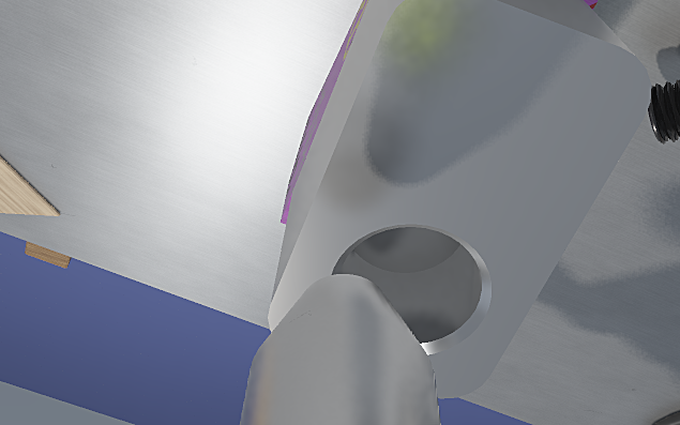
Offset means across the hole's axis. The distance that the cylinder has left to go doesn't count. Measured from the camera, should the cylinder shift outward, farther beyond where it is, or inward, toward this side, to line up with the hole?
Outward
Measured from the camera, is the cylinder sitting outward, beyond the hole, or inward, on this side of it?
Inward
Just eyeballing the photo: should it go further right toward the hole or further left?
It should go further right.
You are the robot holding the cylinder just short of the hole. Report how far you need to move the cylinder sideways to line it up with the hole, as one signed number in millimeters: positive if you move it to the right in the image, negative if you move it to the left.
+14 mm
